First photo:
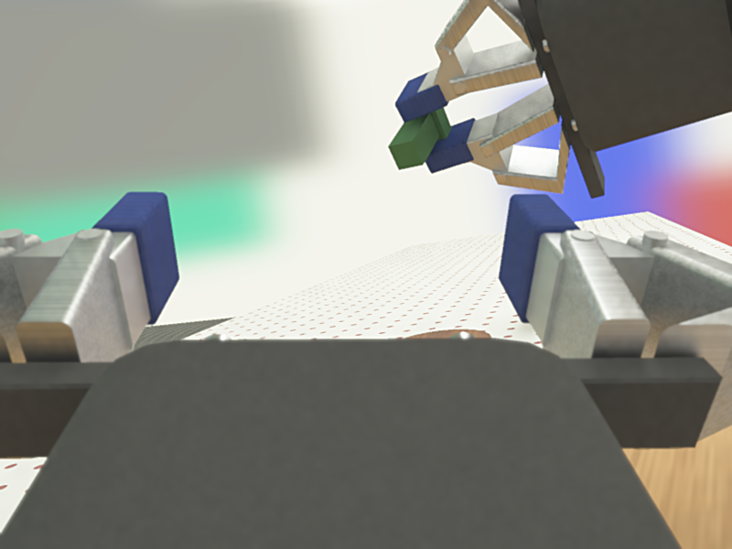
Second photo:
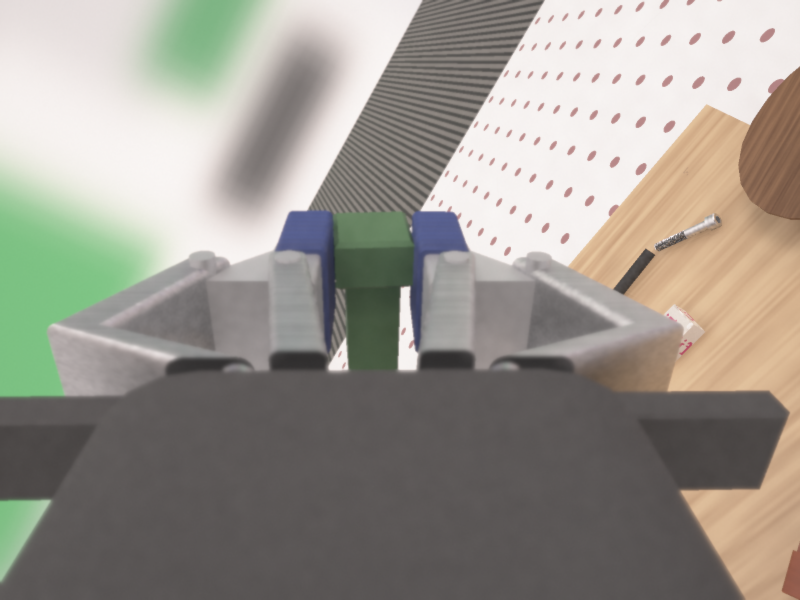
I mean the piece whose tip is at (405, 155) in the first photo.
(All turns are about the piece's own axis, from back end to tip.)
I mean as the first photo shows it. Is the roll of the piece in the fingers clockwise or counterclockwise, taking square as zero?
Clockwise
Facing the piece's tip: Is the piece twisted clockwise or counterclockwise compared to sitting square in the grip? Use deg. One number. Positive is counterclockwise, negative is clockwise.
-4.6
